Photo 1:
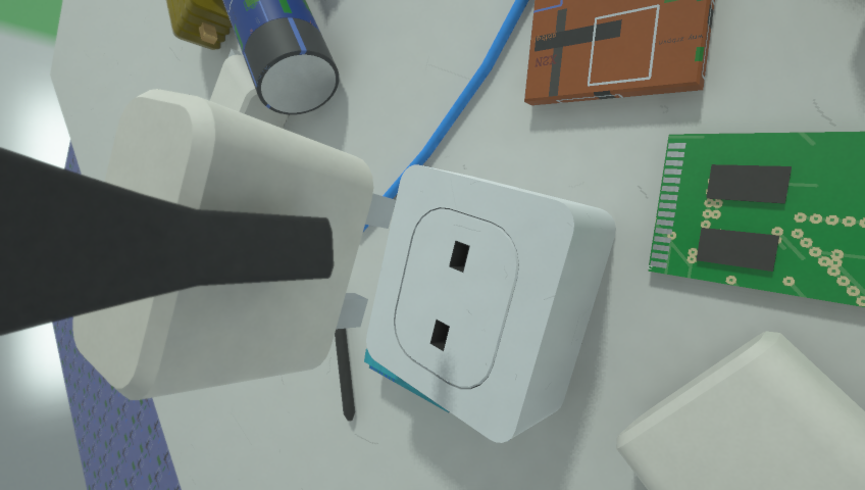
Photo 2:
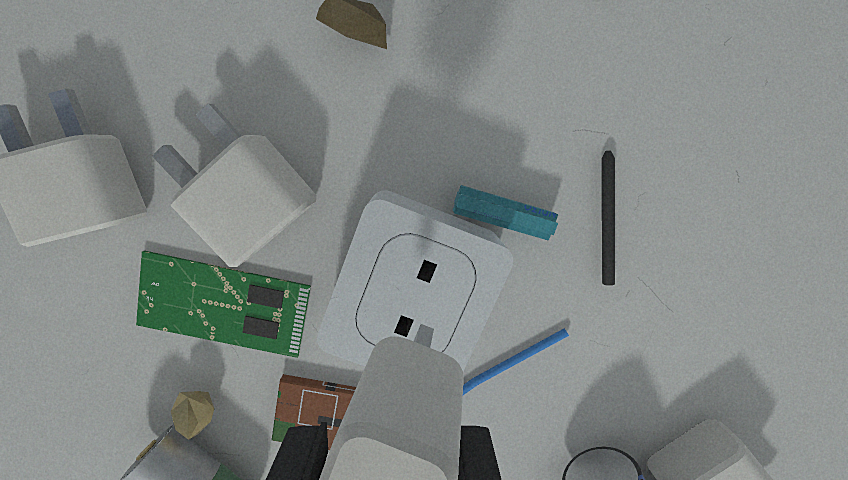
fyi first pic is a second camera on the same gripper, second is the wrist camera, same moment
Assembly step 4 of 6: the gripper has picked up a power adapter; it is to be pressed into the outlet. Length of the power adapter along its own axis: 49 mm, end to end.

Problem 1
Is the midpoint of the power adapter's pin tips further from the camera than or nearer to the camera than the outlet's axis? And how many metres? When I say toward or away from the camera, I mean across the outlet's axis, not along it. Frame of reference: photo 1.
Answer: nearer, 0.0014 m

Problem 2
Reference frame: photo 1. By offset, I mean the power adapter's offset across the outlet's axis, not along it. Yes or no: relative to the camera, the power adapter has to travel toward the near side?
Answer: No

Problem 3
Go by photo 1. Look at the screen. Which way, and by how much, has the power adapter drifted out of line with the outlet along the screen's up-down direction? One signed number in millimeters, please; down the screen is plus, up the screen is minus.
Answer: -9.6 mm

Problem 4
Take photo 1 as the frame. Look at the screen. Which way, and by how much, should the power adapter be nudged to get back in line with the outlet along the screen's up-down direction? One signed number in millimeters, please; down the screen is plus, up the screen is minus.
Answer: +9.6 mm

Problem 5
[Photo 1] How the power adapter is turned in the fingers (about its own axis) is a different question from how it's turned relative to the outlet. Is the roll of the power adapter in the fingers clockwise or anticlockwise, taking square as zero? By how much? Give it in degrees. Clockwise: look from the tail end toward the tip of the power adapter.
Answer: clockwise, 20°

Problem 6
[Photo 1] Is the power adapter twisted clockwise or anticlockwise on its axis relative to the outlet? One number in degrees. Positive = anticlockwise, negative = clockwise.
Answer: 1

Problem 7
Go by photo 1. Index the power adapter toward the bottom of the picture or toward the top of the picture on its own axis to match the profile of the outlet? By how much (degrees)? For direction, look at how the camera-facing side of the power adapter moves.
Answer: down, 1°

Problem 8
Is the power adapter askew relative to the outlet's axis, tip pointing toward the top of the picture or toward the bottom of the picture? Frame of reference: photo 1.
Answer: down

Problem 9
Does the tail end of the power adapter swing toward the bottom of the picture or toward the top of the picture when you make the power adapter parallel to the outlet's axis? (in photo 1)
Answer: down

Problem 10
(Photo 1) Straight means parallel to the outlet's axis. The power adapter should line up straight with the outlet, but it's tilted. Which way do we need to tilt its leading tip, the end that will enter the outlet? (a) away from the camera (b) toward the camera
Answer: b

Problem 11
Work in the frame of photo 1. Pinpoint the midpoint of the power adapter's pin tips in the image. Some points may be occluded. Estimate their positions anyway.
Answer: (372, 261)

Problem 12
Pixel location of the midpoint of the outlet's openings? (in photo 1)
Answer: (449, 296)

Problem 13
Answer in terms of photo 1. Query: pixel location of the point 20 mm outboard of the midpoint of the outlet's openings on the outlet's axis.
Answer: (395, 303)

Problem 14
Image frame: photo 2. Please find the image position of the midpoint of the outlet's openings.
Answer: (415, 299)

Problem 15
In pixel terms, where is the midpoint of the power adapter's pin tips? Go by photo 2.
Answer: (411, 364)

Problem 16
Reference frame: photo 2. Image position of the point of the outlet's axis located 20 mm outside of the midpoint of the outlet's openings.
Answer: (415, 323)

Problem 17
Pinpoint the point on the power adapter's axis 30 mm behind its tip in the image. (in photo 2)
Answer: (390, 442)

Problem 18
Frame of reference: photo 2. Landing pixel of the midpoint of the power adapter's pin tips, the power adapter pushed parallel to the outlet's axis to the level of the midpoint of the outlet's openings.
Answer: (411, 324)

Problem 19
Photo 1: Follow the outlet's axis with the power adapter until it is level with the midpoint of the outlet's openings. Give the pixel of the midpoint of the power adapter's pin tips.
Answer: (450, 259)
